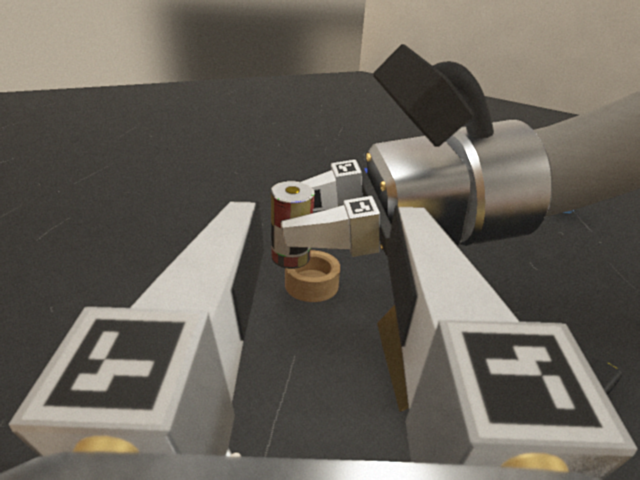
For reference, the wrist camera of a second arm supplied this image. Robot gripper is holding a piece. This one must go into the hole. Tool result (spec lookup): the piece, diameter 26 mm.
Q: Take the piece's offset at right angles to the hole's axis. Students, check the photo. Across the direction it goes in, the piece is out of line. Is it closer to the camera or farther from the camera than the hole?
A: Closer

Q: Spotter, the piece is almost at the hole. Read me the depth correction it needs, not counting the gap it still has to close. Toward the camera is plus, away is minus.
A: -3.5 mm

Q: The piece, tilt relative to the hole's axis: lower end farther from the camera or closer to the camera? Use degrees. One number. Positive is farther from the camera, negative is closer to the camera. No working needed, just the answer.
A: 4

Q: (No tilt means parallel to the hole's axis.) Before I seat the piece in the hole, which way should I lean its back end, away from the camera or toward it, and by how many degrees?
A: Away from the camera, by 4 degrees.
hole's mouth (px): [312, 265]
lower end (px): [290, 257]
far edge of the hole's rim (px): [312, 254]
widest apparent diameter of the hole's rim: 38 px
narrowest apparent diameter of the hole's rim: 21 px
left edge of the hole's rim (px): [293, 264]
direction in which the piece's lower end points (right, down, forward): [-0.06, 0.81, 0.58]
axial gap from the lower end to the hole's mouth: 8.3 mm
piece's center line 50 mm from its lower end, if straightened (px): [292, 188]
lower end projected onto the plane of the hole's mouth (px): [290, 267]
